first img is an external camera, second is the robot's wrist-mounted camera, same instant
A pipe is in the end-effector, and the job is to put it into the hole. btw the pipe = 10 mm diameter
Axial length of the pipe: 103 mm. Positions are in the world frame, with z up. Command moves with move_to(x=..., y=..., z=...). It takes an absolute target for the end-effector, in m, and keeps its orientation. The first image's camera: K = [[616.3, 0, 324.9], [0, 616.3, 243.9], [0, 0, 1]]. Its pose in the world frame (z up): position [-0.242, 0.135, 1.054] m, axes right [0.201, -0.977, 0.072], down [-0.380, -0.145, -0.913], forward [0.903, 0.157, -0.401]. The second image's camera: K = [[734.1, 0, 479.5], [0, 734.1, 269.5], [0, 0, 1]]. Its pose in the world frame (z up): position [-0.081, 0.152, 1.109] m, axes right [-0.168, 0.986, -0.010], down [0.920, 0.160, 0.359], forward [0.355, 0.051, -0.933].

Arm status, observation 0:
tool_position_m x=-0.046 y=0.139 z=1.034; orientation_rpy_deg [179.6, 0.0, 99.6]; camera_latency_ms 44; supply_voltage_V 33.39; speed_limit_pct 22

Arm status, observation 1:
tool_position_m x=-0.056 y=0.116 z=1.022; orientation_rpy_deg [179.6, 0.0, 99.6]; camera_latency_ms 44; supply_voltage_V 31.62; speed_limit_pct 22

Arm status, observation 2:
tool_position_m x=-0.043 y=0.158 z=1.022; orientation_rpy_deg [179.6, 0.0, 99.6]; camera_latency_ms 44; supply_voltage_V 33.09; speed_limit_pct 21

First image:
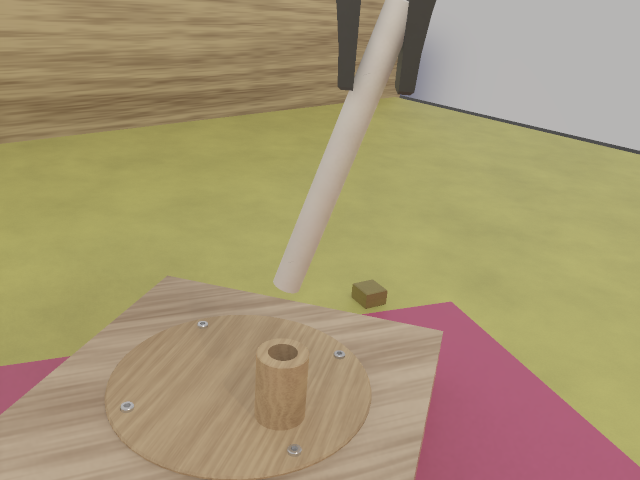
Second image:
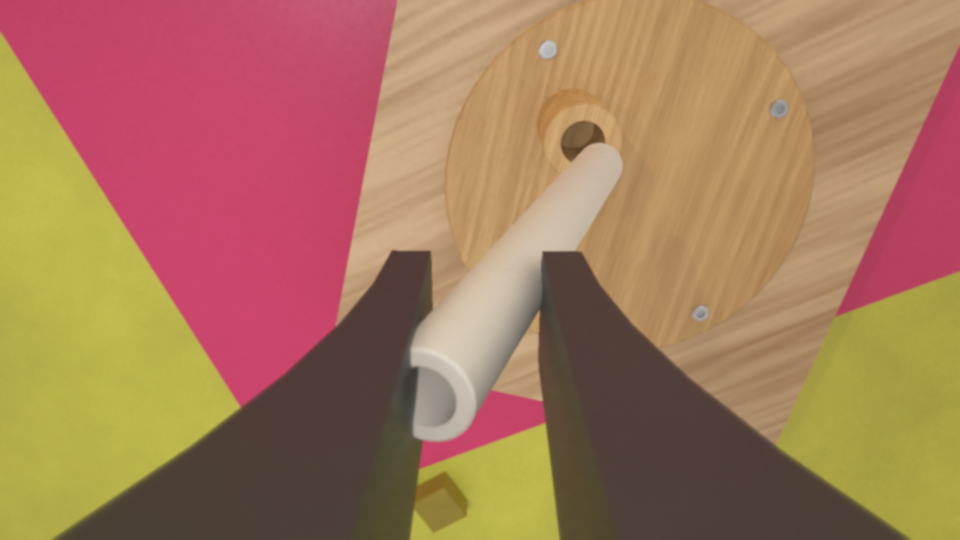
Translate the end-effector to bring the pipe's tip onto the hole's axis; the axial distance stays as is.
move_to(x=-0.042, y=0.158, z=1.022)

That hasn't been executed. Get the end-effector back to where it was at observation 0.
move_to(x=-0.046, y=0.139, z=1.034)

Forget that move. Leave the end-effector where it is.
move_to(x=-0.043, y=0.158, z=1.022)
